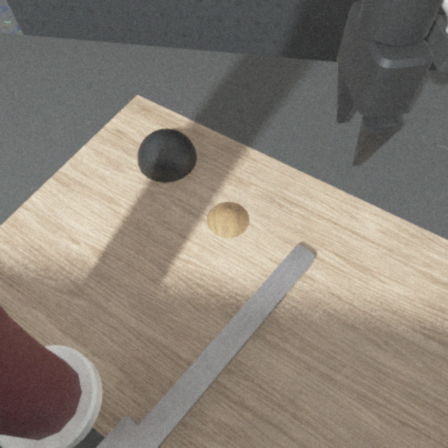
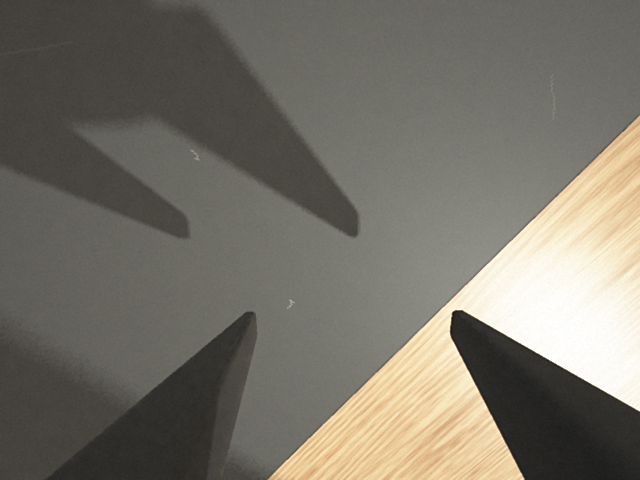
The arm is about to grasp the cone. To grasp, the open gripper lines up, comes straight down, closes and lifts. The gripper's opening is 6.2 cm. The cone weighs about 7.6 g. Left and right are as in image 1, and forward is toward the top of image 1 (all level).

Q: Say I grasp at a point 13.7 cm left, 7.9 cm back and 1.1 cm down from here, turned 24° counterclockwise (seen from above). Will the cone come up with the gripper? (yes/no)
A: no

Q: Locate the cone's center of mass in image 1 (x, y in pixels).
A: (228, 217)
